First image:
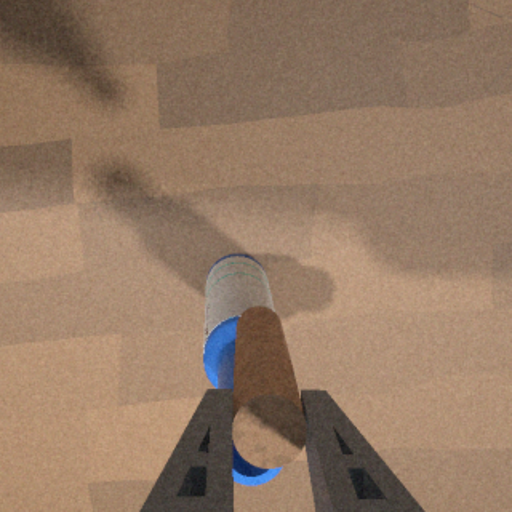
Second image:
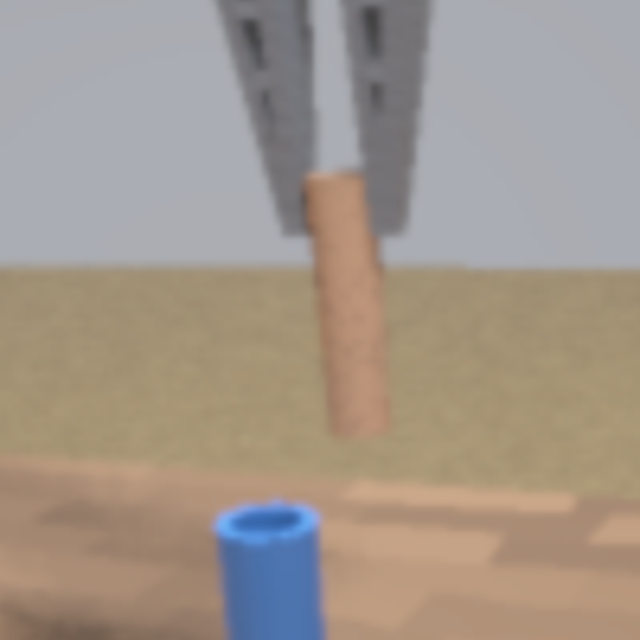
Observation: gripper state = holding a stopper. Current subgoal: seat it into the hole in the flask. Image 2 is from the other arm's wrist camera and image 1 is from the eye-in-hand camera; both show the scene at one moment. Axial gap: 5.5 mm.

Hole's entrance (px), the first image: [251, 452]
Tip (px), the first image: [259, 328]
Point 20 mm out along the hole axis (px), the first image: [256, 508]
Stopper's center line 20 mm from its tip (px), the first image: [263, 367]
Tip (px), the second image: [360, 430]
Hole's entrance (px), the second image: [266, 521]
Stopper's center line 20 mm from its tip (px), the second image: [351, 316]
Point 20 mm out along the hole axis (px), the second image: [256, 398]
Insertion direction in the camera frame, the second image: [0.08, 0.97, 0.25]
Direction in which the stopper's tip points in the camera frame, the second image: [0.09, 0.97, 0.21]
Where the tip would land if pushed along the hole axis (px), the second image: [362, 460]
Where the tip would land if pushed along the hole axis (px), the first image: [257, 319]
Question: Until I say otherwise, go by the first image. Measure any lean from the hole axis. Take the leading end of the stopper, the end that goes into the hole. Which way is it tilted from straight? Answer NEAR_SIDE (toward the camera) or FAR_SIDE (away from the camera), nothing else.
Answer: FAR_SIDE
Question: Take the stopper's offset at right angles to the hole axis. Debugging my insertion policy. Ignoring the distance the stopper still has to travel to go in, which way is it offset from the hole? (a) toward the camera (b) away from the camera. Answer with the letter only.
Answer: a
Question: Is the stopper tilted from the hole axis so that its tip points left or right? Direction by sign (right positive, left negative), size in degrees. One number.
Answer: 1
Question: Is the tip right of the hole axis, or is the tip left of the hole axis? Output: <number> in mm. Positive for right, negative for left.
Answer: 4.8
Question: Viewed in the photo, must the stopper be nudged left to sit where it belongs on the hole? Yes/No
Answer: Yes
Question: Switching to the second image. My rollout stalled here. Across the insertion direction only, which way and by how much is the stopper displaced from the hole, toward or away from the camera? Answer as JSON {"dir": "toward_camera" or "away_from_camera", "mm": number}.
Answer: {"dir": "away_from_camera", "mm": 26.8}
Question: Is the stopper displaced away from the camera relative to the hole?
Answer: Yes
